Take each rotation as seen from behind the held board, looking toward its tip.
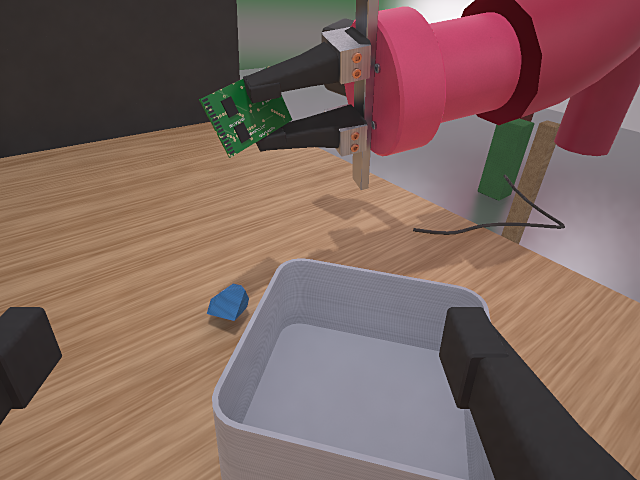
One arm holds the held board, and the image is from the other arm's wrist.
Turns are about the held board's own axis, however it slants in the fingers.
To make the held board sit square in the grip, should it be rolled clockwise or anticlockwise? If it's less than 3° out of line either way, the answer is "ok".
Anticlockwise
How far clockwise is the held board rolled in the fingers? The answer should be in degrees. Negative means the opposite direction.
+29
